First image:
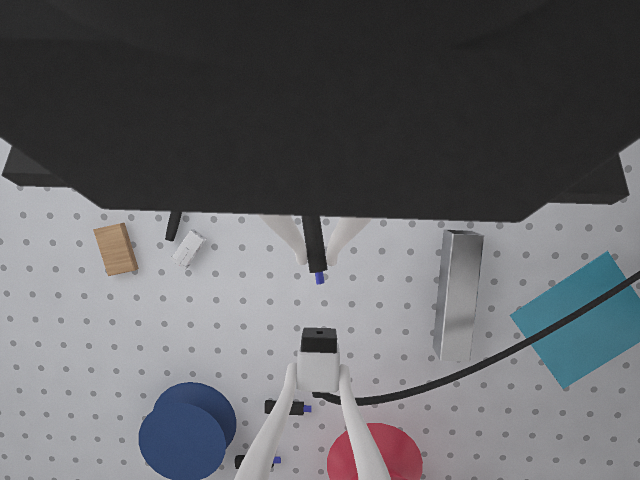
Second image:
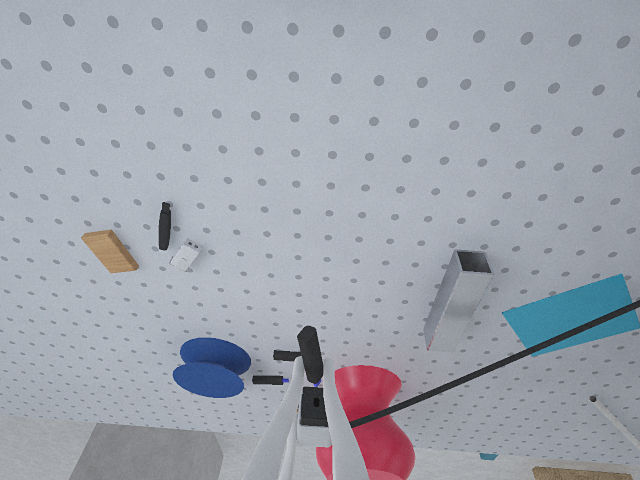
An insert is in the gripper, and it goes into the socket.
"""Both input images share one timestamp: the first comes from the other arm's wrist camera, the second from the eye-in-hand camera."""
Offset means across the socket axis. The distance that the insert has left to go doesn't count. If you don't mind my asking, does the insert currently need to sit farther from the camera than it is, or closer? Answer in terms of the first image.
farther
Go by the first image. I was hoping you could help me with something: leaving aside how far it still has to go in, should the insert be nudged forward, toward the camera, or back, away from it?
back
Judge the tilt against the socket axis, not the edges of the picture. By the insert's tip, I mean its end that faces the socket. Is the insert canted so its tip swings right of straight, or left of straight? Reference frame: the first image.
Right
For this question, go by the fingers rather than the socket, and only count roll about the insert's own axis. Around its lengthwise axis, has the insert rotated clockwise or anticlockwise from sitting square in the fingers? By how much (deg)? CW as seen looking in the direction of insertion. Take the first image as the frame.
Unclear from this view: probably between 46° clockwise and 17° clockwise. I'd look again from closer, or from another side.
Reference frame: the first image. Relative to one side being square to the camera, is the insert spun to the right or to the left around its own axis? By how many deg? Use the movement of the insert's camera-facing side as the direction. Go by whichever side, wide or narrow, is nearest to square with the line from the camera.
Unclear from this view: probably between 41° left and 4° right. A closer look or another angle would help.
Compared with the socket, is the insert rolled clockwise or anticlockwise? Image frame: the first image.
clockwise
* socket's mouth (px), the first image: (319, 332)
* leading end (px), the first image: (320, 283)
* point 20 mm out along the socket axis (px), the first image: (320, 289)
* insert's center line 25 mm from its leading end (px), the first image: (312, 229)
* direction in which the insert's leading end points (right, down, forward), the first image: [0.14, 0.99, 0.00]
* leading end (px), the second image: (317, 383)
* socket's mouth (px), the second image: (316, 402)
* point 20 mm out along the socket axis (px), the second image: (318, 377)
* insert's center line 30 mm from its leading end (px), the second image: (308, 340)
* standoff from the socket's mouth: 23.6 mm
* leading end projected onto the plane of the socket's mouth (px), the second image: (315, 412)
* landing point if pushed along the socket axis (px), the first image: (318, 335)
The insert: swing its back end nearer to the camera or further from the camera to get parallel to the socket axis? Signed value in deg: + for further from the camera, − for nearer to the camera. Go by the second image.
1
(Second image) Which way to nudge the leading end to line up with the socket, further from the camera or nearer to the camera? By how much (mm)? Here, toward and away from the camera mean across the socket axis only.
further, 5.9 mm
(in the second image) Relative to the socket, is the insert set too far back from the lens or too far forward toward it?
Too far forward toward the lens, 5.9 mm.
